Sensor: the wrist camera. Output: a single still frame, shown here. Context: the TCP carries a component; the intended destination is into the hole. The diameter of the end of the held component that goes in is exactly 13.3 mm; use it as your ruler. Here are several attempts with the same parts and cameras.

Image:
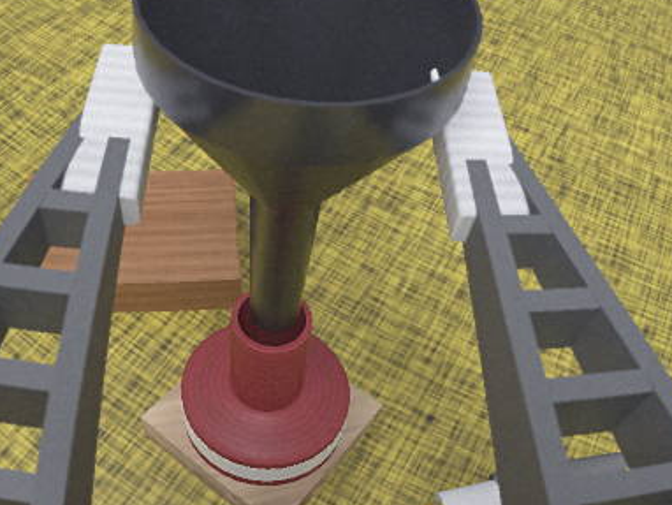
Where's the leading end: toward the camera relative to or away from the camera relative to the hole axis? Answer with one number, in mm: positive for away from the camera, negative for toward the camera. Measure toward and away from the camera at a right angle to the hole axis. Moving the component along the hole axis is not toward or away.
0

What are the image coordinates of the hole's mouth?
[272, 317]

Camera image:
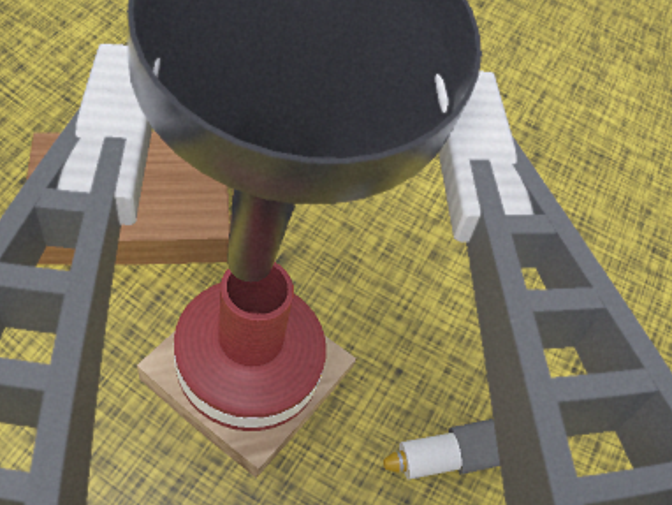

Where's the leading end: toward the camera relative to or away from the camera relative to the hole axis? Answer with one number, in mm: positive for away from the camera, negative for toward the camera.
-1

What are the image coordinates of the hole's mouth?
[257, 287]

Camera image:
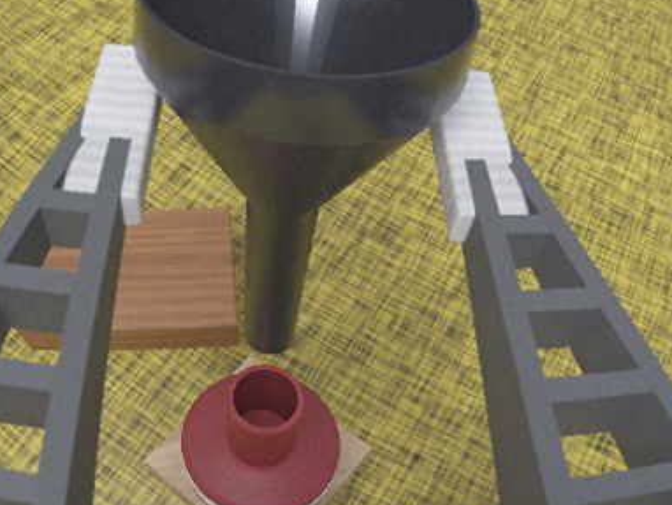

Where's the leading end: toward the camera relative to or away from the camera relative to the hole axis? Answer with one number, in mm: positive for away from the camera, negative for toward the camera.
+6

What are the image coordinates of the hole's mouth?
[265, 398]

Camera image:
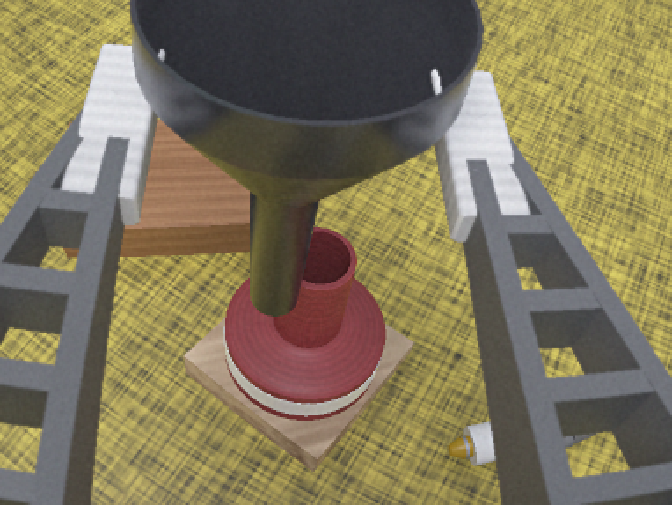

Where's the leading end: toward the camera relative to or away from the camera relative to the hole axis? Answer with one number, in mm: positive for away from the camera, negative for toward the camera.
-13

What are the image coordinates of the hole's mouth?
[318, 256]

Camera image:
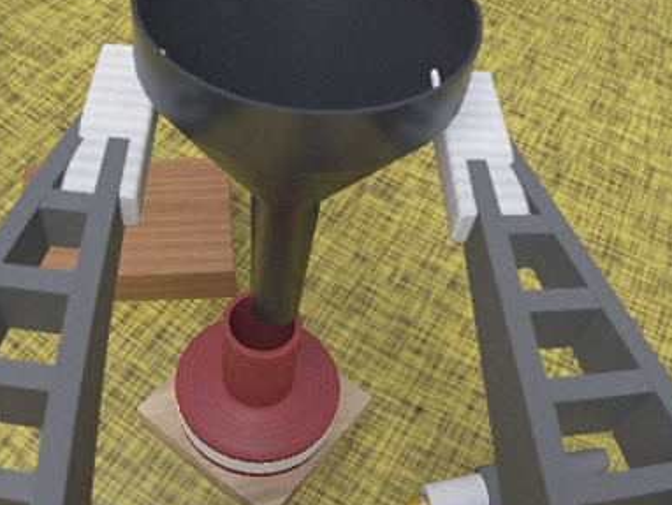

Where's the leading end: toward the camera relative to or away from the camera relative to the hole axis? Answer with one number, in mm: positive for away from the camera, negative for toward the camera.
+1

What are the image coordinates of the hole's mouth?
[262, 322]

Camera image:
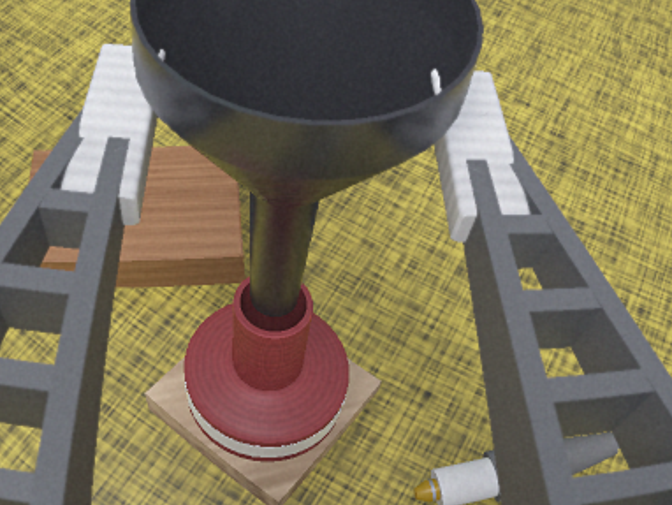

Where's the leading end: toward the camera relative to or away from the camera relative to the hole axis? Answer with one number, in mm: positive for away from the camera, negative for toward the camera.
0

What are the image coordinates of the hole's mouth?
[273, 302]

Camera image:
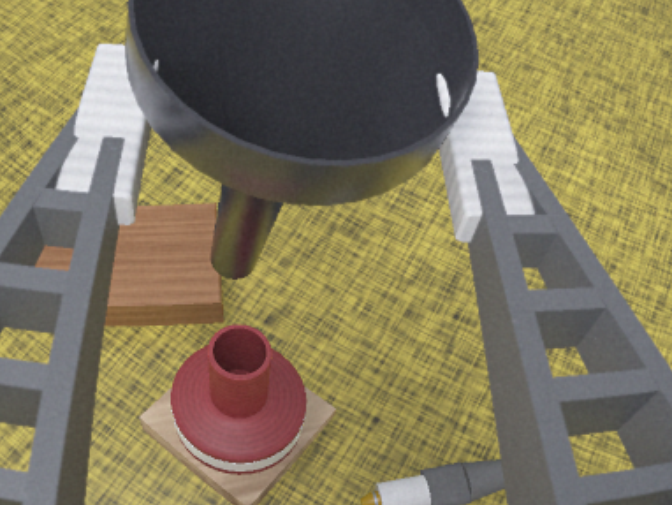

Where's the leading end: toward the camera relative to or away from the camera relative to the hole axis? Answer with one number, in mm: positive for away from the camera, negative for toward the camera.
-1

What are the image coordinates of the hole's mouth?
[239, 351]

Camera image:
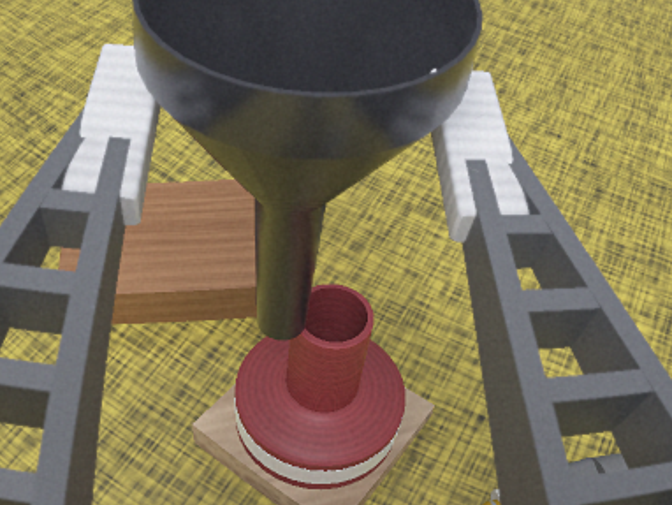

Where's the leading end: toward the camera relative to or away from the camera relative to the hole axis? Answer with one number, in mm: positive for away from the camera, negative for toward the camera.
-4

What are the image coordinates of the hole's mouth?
[333, 314]
